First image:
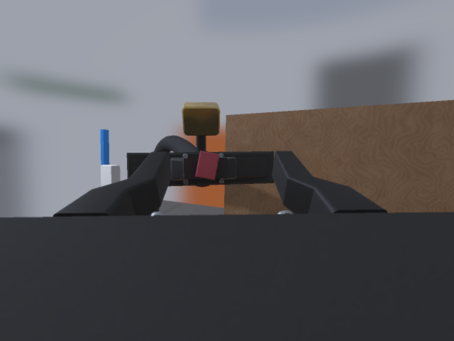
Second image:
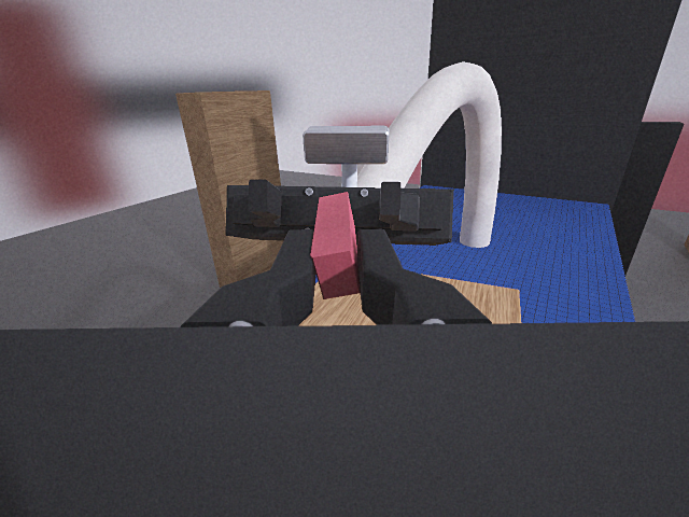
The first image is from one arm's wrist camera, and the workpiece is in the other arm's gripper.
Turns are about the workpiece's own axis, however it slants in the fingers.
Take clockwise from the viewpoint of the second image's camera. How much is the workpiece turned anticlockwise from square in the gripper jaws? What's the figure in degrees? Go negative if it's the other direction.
12
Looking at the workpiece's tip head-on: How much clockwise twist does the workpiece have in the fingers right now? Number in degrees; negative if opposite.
12
